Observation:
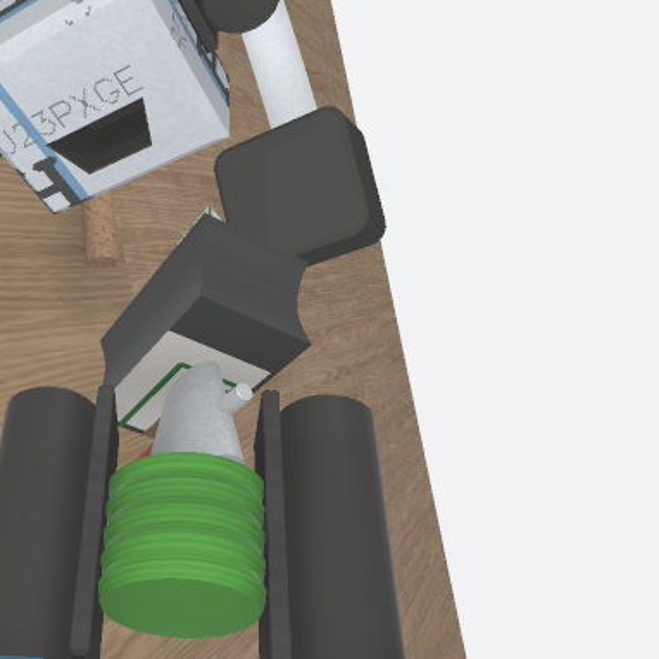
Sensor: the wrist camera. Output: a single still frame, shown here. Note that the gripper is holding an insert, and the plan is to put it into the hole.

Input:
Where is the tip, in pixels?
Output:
[199, 248]
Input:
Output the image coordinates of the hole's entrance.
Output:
[106, 141]
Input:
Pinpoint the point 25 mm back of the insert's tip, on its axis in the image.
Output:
[191, 400]
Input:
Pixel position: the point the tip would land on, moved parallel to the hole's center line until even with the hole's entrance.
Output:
[201, 159]
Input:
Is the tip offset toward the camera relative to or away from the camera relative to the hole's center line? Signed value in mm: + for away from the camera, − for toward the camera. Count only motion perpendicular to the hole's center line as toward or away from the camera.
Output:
+2
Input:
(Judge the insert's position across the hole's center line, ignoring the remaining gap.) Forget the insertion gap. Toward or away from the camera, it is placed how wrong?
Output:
Too far away from the camera
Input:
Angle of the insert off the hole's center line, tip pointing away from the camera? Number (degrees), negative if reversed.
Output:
0
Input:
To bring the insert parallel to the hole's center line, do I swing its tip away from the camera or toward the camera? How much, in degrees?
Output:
0 degrees
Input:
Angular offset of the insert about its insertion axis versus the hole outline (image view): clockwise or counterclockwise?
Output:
counterclockwise
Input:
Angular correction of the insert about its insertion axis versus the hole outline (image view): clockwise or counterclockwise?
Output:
clockwise
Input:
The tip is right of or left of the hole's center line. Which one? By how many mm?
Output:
14 mm right
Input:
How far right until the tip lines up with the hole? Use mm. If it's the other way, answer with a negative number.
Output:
-14
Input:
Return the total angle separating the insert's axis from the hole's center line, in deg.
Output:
1
